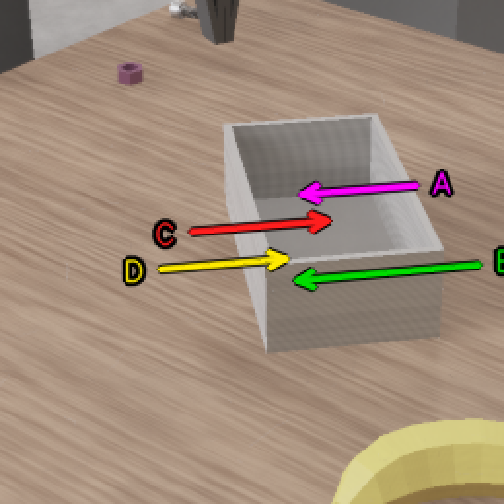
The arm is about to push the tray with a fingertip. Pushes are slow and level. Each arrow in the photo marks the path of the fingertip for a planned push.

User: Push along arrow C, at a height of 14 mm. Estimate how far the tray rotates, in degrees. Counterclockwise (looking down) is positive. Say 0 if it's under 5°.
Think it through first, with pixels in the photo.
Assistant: The push goes from (191, 231) to (327, 220).
In the photo, it goes mostly right.
The center of mass is at (325, 235). Projected to the push's height, it's at (325, 242).
The push's line passes above the center of mass.
Pushing right, above the center of mass, turns it clockwise.
Answer: -28
